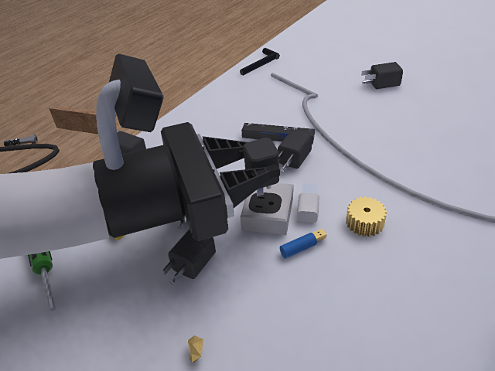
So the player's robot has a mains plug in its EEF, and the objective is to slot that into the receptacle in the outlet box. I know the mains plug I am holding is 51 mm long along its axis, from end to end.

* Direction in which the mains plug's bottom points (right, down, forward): [0.06, 0.72, 0.70]

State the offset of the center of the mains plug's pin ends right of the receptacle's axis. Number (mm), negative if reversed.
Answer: -2
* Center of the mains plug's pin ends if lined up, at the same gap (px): (264, 187)
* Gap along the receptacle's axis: 20 mm
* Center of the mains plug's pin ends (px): (263, 189)
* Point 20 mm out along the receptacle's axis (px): (264, 187)
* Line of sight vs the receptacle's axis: 45.4°
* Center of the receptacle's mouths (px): (265, 202)
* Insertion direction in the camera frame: [0.05, 0.74, 0.67]
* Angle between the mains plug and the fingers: 88.2°

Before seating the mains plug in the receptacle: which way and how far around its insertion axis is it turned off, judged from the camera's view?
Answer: counterclockwise 30.2°

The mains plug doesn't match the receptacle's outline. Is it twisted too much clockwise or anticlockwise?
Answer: anticlockwise
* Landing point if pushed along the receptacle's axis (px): (263, 204)
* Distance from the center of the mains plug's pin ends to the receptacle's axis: 2 mm
